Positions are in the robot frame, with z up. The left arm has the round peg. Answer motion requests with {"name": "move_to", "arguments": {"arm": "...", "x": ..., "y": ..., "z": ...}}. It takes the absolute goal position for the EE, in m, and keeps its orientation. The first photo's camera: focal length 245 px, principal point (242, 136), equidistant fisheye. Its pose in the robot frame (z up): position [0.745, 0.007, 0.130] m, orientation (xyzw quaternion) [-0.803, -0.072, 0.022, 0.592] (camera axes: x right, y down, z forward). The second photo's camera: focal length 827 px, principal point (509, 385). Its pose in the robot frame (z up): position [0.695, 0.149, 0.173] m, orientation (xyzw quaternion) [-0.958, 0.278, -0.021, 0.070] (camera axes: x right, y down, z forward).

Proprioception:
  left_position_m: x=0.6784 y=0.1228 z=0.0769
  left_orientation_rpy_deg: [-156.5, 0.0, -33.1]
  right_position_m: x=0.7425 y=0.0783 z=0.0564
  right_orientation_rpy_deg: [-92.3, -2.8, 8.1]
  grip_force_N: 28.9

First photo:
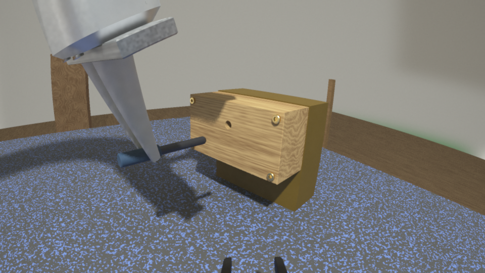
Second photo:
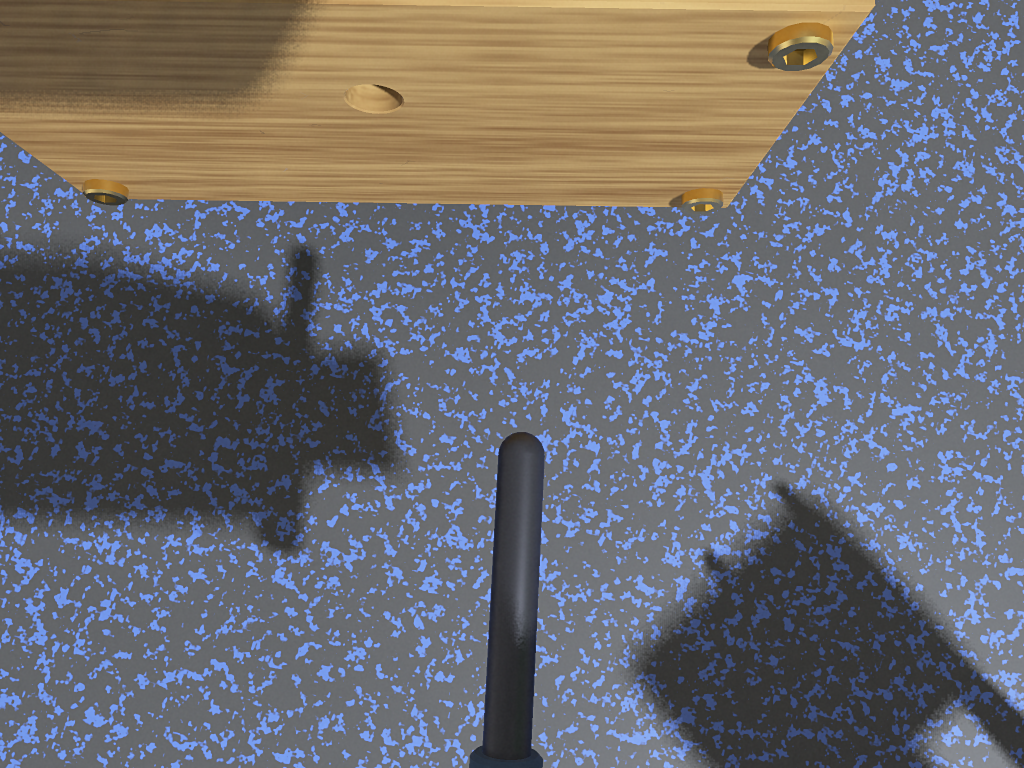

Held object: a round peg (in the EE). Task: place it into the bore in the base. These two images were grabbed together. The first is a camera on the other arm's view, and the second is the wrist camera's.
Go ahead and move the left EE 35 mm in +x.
{"name": "move_to", "arguments": {"arm": "left", "x": 0.7134, "y": 0.1228, "z": 0.0769}}
